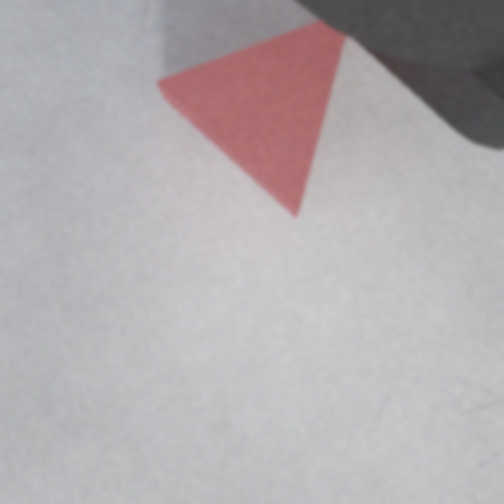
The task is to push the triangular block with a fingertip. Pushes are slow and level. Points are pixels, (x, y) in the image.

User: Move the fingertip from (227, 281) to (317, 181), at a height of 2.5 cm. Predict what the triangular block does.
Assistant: It slides, and turns counterclockwise by about 30° (seen from above).
